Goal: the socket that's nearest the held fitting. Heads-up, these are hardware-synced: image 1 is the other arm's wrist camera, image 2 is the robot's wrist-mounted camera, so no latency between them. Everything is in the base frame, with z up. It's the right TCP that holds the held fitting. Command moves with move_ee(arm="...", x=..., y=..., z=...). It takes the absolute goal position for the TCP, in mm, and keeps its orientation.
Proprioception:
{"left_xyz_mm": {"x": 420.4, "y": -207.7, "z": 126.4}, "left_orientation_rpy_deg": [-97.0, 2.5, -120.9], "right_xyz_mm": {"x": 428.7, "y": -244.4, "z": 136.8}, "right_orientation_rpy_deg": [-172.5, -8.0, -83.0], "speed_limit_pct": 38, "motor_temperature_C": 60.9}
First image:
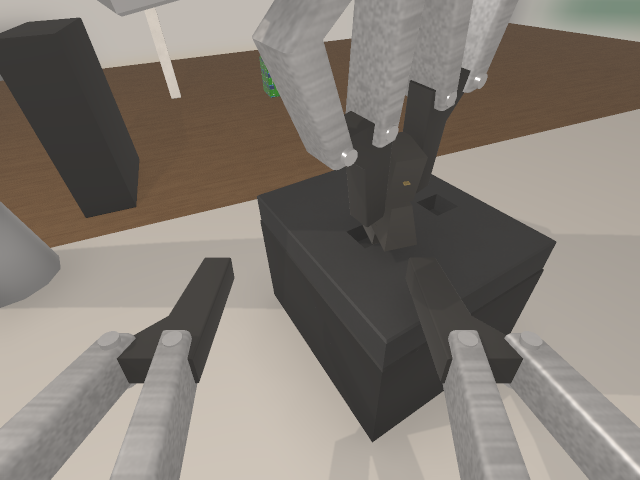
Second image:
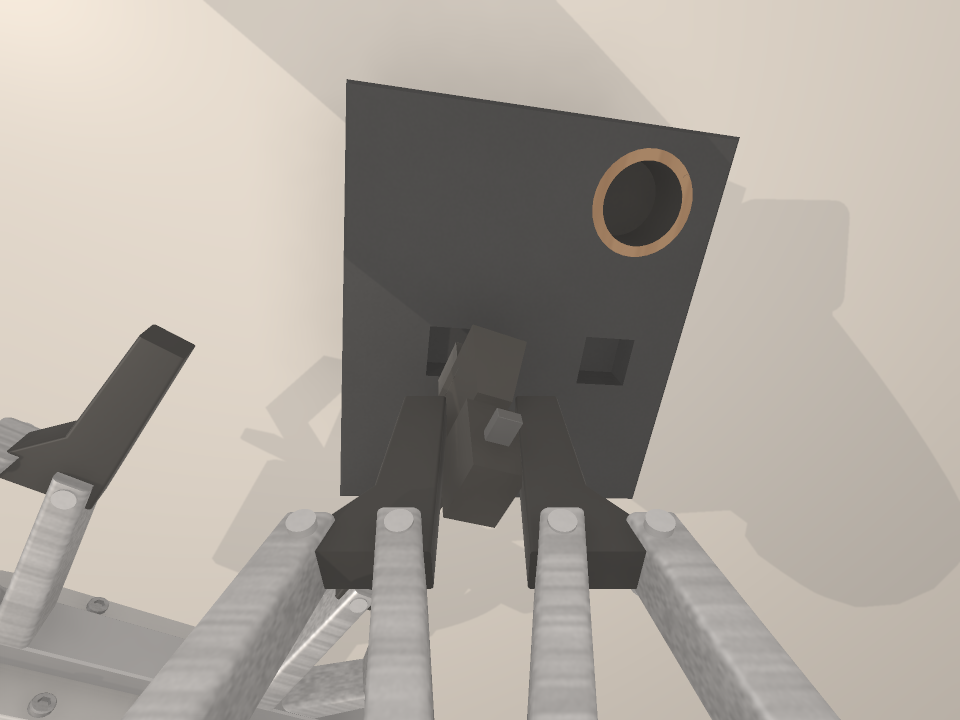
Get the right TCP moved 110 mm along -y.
move_ee(arm="right", x=428.7, y=-354.4, z=136.8)

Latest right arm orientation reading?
[-172.5, -8.0, -83.0]
